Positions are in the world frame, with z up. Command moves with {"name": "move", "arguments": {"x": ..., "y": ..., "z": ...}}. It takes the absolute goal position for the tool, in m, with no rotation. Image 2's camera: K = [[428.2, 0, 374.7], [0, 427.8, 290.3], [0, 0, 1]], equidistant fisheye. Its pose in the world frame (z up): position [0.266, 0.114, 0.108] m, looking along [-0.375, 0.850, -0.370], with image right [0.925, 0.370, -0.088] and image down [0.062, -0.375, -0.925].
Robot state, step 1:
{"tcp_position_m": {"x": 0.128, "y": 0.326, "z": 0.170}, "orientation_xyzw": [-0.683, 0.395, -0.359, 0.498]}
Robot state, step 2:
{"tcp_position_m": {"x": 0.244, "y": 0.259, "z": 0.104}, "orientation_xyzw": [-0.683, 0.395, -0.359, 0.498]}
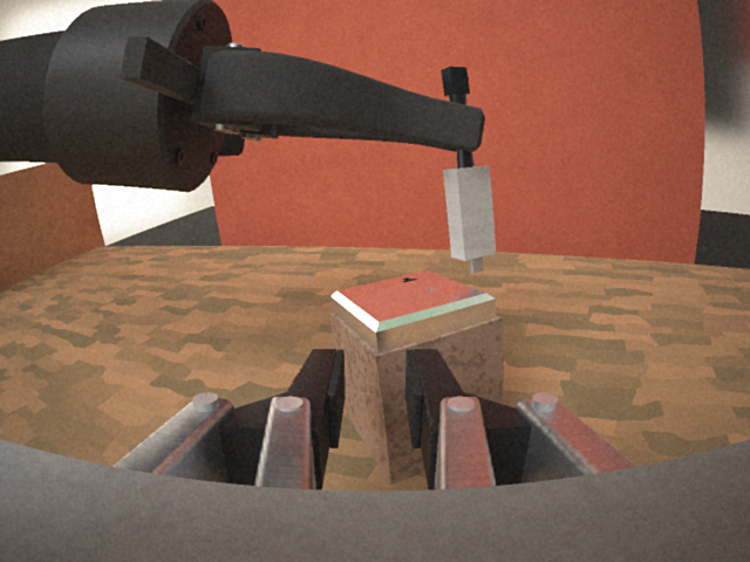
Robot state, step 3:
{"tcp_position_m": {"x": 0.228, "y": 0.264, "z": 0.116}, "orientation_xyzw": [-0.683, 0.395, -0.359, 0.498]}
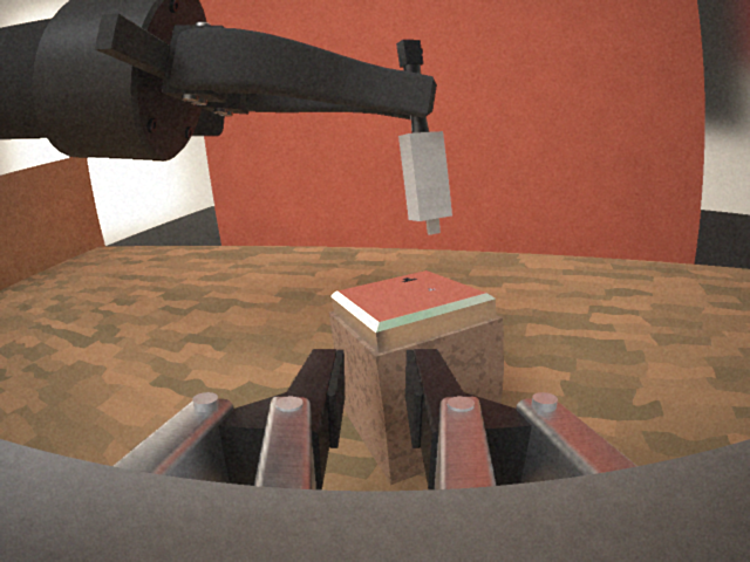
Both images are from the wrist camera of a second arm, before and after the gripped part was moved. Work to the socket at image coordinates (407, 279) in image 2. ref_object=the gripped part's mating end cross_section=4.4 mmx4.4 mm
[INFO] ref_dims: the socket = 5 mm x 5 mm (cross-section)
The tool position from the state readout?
{"x": 0.228, "y": 0.264, "z": 0.116}

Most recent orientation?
[-0.683, 0.395, -0.359, 0.498]

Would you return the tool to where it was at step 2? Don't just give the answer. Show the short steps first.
Now at {"x": 0.228, "y": 0.264, "z": 0.116}
Move by {"x": 0.016, "y": -0.005, "z": -0.012}
x: 0.228 + 0.016 = 0.244
y: 0.264 - 0.005 = 0.259
z: 0.116 - 0.012 = 0.104
Answer: {"name": "move", "arguments": {"x": 0.244, "y": 0.259, "z": 0.104}}

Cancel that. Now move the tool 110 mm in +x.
{"name": "move", "arguments": {"x": 0.338, "y": 0.264, "z": 0.116}}
